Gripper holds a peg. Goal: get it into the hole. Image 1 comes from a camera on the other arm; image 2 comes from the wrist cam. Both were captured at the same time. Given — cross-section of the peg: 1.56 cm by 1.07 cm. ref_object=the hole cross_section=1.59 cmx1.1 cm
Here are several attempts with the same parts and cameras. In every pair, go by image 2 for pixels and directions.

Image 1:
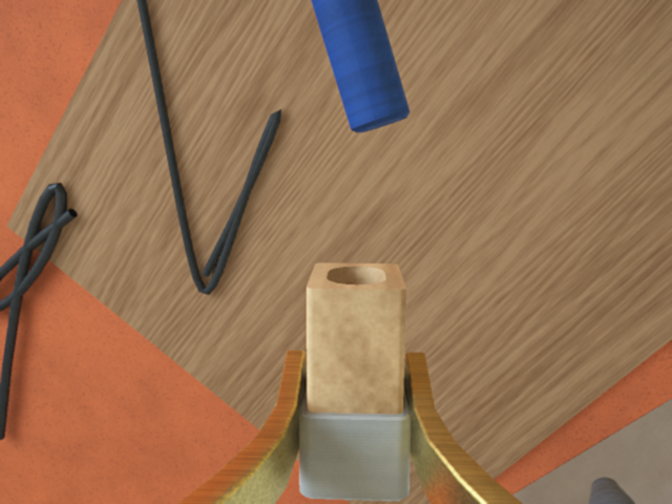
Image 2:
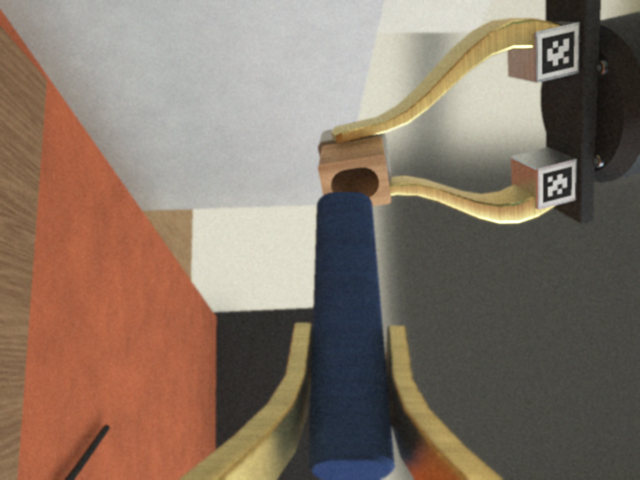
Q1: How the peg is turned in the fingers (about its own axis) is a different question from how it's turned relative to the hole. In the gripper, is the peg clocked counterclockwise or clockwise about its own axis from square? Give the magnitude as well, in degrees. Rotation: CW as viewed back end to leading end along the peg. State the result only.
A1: 0 degrees

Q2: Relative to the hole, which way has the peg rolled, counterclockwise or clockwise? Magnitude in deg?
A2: Clockwise, 10 degrees

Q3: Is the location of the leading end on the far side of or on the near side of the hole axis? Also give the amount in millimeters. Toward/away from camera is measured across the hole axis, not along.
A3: Near side, 4 mm

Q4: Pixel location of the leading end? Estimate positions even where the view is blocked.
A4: (344, 205)

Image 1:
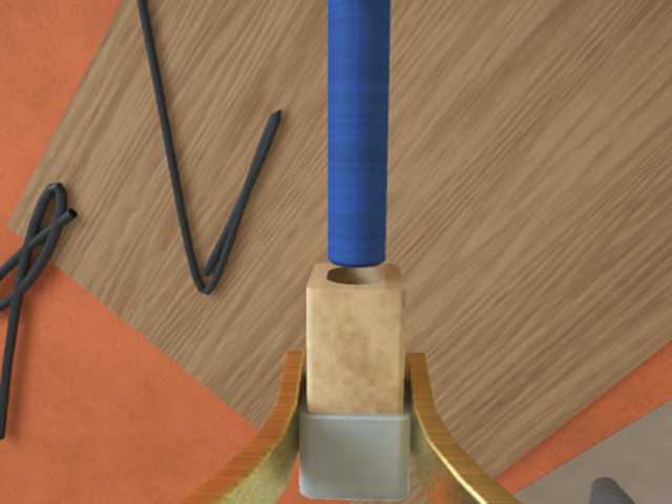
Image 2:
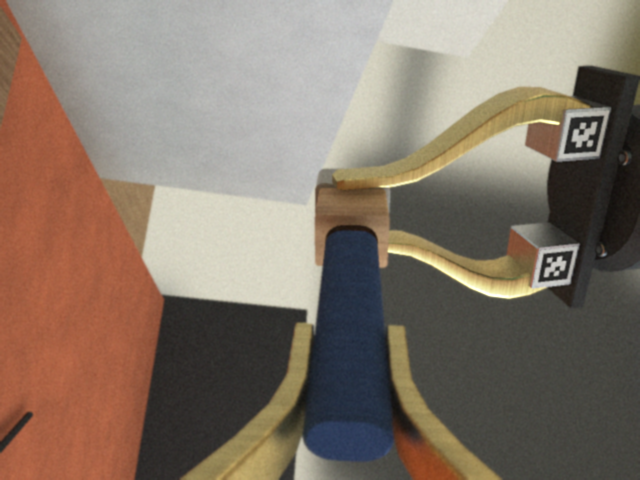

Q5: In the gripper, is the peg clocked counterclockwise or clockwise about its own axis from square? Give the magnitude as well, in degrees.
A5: 0 degrees

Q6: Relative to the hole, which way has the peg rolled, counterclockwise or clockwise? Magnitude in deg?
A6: 0 degrees

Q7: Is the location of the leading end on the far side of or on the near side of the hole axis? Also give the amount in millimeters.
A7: 0 mm

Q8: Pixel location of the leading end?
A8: (351, 246)

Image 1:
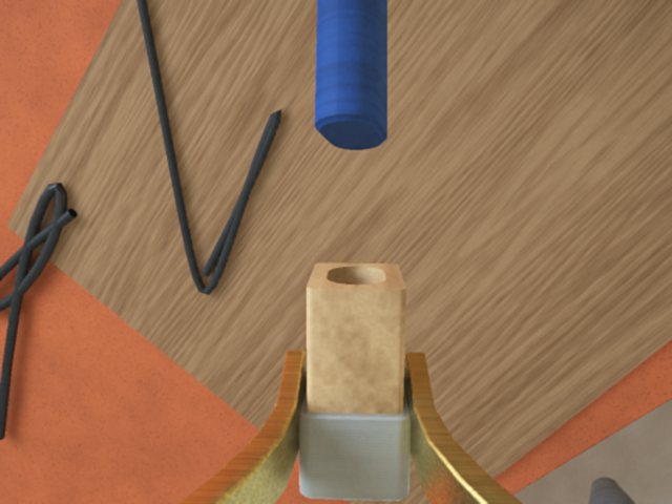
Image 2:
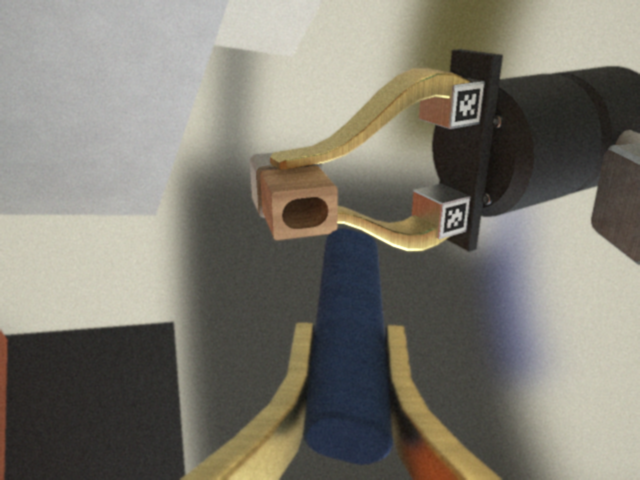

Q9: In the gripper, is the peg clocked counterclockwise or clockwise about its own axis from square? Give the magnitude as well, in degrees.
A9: Clockwise, 17 degrees

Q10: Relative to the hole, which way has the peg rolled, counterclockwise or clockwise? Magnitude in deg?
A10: Clockwise, 17 degrees

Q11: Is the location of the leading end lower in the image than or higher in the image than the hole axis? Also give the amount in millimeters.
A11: Lower, 1 mm

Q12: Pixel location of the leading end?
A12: (351, 246)
